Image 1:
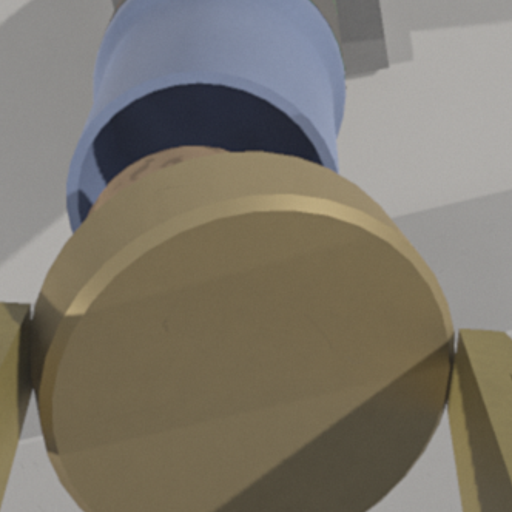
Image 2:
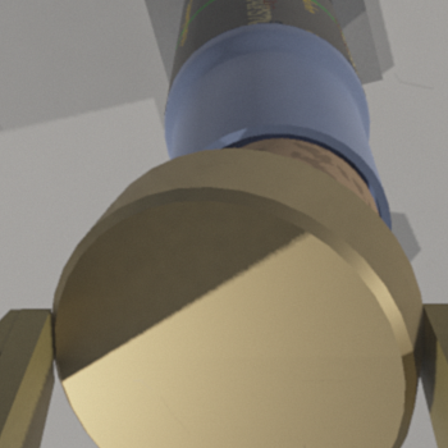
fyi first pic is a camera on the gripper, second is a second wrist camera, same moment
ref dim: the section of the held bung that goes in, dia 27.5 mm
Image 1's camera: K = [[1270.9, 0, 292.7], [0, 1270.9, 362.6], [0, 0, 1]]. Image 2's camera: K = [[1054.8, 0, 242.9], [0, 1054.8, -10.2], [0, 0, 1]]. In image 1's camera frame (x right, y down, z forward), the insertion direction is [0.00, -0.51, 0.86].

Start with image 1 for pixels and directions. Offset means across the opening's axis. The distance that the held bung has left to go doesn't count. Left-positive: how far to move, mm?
-1.0 mm
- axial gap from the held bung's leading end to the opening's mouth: 4.4 mm
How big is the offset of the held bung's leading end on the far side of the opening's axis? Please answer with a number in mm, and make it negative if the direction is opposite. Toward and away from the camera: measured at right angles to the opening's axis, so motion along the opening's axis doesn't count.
3.4
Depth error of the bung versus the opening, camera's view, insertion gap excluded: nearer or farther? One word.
farther
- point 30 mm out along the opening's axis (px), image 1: (186, 336)
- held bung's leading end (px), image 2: (288, 224)
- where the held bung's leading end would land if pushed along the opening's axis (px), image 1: (191, 232)
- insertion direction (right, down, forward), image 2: [-0.01, -0.24, 0.97]
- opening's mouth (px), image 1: (204, 206)
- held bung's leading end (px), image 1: (188, 248)
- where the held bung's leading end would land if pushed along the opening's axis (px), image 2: (286, 209)
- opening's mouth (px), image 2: (276, 232)
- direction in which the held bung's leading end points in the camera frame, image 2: [0.25, -0.24, 0.94]
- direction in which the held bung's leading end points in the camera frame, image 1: [-0.26, -0.50, 0.83]
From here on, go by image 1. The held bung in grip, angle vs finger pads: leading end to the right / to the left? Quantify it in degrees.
15° left
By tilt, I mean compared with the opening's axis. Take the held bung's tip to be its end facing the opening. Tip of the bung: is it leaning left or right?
Left.
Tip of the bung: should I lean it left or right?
Right.
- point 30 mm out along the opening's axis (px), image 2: (288, 363)
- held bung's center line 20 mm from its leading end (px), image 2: (251, 306)
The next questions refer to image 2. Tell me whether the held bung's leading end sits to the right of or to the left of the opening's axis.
right
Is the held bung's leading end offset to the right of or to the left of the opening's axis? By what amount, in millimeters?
1.7 mm right
